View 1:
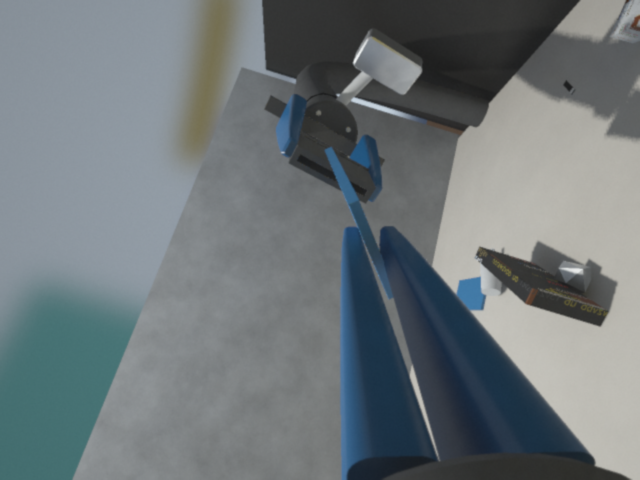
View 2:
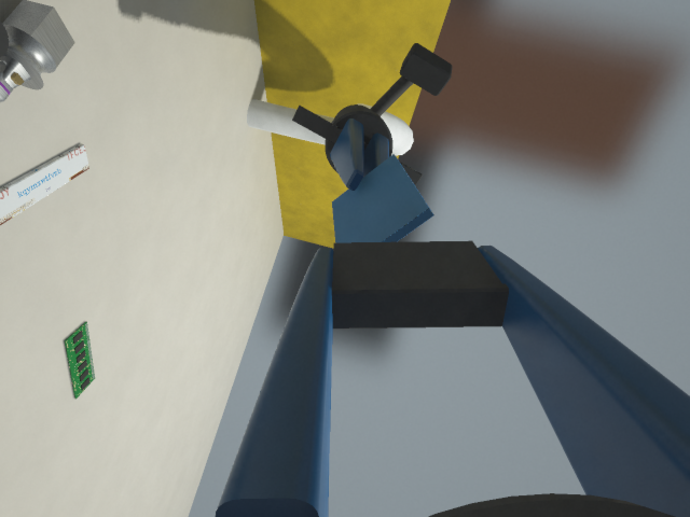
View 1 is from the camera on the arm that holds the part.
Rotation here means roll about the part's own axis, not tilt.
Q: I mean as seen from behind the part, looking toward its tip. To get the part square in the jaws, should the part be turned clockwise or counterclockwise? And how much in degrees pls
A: Clockwise, 23 degrees
